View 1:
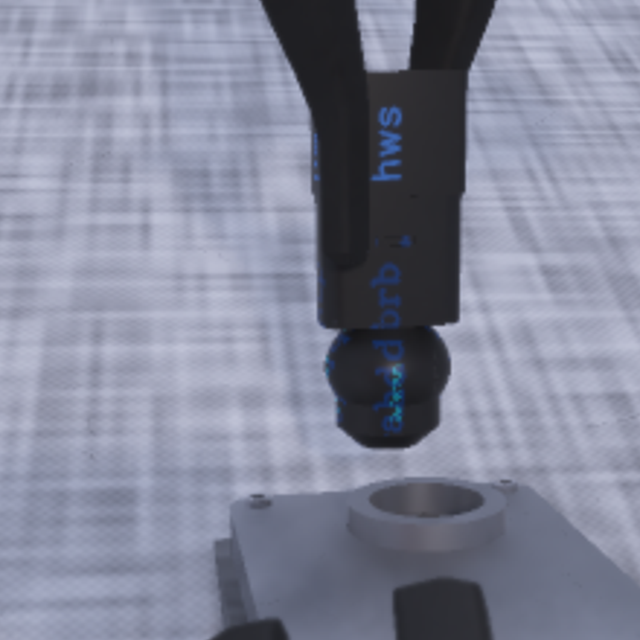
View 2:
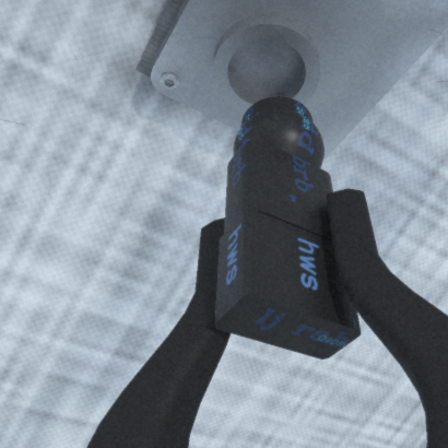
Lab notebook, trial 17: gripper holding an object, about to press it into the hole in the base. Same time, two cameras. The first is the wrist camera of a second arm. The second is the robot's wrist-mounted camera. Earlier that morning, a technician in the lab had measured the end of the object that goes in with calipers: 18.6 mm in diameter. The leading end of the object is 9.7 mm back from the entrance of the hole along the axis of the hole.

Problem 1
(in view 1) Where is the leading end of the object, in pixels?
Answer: [388, 441]

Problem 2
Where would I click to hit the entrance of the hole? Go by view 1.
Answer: [426, 499]

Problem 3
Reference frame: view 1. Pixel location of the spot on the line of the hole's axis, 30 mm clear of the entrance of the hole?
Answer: [428, 331]

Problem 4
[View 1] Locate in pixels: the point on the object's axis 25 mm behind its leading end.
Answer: [387, 301]

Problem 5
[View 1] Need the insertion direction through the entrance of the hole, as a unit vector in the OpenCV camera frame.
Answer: [0.01, 0.94, 0.34]

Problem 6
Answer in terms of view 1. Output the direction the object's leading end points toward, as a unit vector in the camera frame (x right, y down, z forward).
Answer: [0.02, 0.93, 0.36]

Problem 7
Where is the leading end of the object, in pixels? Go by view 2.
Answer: [276, 118]

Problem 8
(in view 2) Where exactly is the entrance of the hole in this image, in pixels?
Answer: [266, 74]

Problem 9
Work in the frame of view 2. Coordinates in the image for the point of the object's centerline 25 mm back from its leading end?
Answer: [280, 184]

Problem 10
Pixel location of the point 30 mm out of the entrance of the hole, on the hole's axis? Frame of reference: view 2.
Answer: [267, 147]

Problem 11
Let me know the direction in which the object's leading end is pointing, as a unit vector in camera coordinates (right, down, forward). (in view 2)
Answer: [-0.04, -0.69, 0.72]

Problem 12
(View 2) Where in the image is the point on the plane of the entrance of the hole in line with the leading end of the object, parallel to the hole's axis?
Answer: [276, 97]

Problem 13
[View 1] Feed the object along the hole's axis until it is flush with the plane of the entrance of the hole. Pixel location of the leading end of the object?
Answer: [387, 493]

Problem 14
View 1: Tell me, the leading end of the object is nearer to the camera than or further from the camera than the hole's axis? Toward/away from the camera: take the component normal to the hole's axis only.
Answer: Further

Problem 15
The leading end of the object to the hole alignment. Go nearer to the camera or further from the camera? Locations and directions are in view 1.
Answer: Nearer

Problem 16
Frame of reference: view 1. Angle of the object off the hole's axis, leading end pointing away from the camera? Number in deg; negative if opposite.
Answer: 1.0

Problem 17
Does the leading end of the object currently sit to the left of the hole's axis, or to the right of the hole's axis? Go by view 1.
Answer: Left

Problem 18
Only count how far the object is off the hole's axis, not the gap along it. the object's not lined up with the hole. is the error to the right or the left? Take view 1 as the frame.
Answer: to the left

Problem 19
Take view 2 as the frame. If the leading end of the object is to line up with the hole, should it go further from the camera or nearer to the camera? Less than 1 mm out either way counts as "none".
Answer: Nearer

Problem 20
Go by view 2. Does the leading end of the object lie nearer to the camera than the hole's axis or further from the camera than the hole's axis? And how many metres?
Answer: 0.0074 m further

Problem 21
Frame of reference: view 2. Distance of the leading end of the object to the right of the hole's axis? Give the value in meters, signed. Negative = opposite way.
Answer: 0.0024

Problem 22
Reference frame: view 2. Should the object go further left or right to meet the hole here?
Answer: left
